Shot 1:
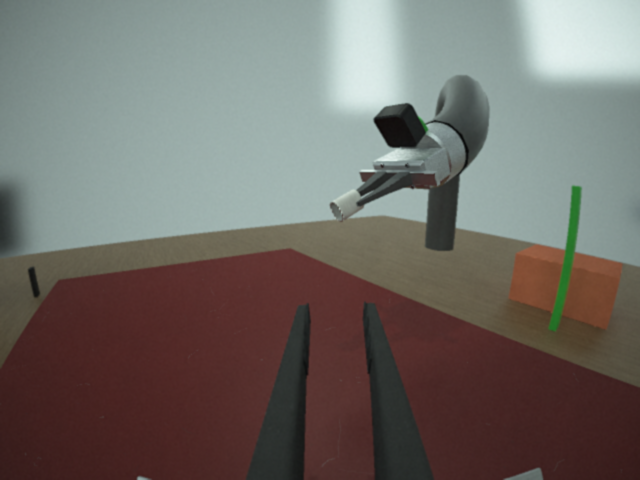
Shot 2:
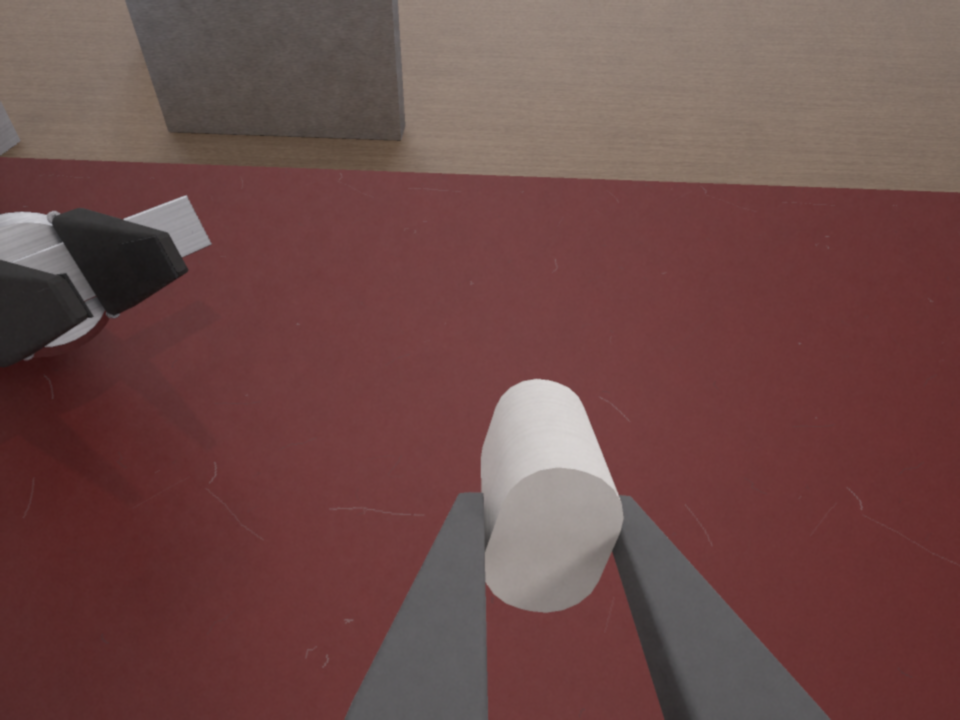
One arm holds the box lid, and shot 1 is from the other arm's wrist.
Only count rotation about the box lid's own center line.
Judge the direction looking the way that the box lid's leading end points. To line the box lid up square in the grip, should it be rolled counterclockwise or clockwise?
Counterclockwise
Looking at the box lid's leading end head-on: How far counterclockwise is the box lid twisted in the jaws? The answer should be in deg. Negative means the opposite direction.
+15
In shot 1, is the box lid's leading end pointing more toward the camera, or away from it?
Toward
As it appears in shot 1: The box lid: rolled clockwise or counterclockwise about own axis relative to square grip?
Counterclockwise
